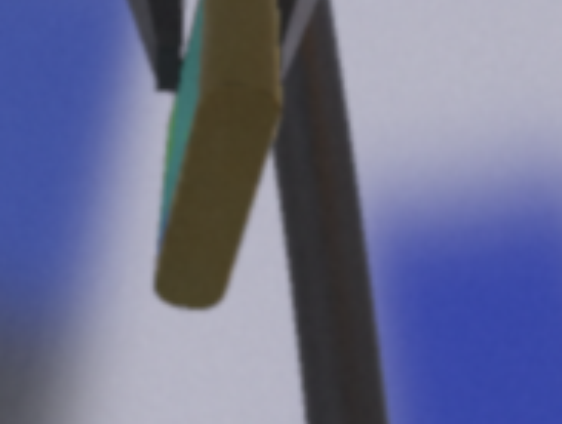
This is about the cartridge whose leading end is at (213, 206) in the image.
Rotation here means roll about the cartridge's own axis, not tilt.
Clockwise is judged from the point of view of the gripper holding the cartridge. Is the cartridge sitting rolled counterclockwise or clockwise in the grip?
counterclockwise

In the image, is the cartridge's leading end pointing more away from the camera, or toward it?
toward

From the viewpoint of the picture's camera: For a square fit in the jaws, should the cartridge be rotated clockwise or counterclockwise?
counterclockwise

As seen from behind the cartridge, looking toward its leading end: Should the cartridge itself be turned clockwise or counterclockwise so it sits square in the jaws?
clockwise
